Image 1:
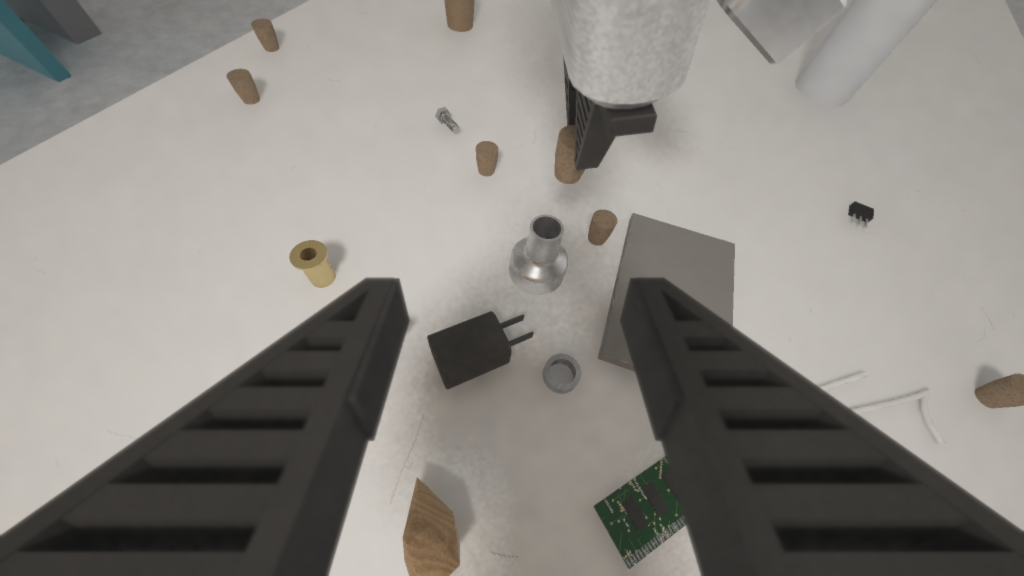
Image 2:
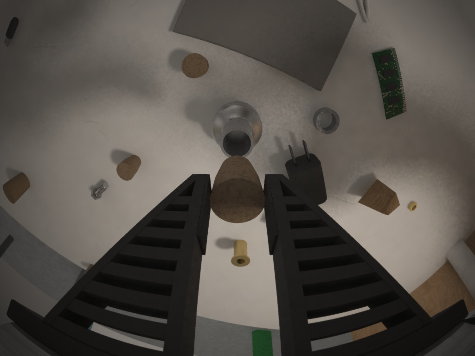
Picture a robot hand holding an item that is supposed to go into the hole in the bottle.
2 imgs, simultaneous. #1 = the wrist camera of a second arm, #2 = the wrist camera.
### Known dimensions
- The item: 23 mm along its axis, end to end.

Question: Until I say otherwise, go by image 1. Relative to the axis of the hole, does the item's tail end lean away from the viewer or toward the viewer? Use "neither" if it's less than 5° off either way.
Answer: neither

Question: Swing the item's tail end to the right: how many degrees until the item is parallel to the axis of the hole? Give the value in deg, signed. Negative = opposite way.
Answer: -1
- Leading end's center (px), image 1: (567, 174)
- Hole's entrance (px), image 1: (547, 227)
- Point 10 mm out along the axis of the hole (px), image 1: (549, 216)
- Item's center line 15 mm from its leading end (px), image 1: (573, 151)
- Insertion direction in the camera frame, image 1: [-0.09, 0.52, 0.85]
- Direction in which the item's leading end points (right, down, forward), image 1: [-0.10, 0.50, 0.86]
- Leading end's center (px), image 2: (236, 170)
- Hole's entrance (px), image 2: (236, 143)
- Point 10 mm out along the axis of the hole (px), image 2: (236, 149)
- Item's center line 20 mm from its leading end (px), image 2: (237, 197)
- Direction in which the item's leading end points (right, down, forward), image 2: [-0.01, -0.49, 0.87]
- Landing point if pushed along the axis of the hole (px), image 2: (236, 138)
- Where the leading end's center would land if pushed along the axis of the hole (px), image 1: (553, 227)

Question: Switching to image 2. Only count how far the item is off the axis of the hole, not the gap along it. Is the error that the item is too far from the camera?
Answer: No
